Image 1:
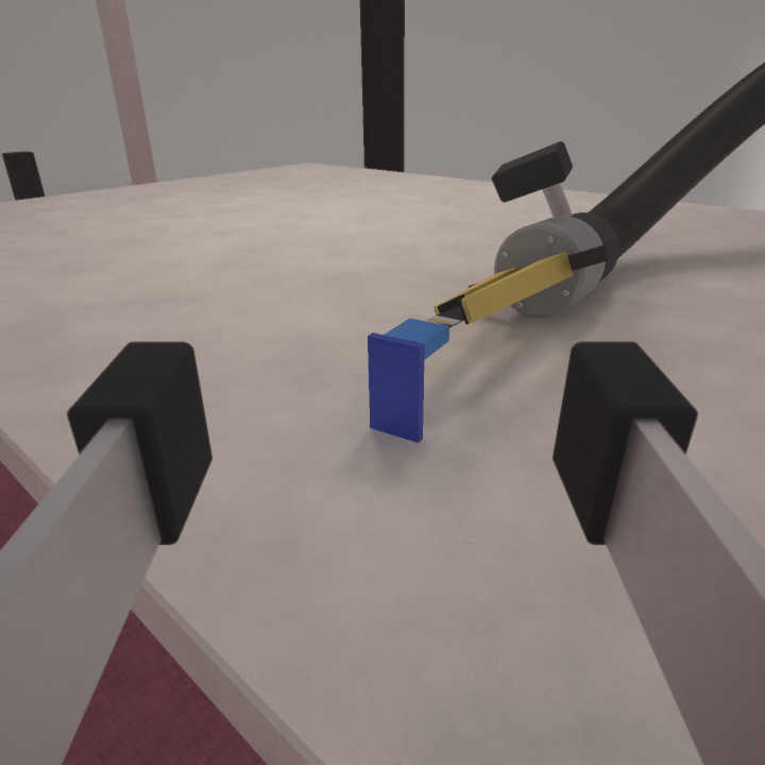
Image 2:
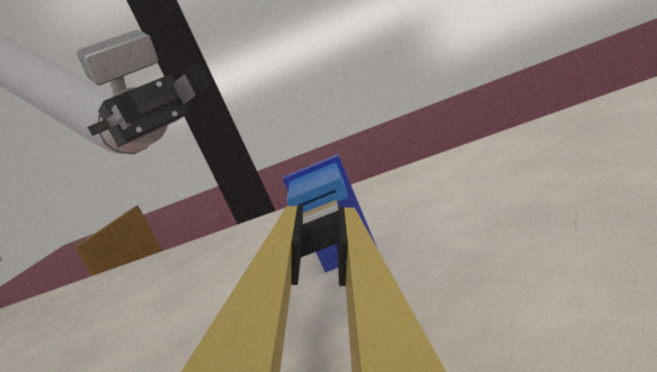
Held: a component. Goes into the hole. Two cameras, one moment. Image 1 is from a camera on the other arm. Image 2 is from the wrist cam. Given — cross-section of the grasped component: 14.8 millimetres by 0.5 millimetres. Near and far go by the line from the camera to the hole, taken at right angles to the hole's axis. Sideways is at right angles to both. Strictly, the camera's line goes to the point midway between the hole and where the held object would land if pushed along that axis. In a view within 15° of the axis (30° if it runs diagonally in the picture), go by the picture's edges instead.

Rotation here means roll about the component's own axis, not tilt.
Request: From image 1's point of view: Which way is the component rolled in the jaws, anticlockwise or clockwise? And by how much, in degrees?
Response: 24° clockwise
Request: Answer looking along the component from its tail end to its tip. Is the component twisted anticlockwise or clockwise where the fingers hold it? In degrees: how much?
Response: 24° anticlockwise
